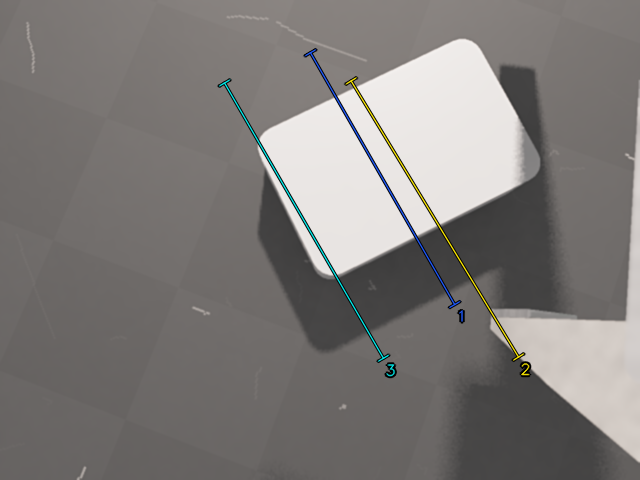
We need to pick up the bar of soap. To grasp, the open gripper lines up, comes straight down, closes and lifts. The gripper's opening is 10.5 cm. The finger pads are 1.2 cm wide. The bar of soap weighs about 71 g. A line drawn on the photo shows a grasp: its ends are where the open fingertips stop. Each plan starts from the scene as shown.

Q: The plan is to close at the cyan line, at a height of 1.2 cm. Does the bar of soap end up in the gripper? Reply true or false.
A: true

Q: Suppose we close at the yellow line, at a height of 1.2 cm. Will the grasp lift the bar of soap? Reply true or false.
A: true
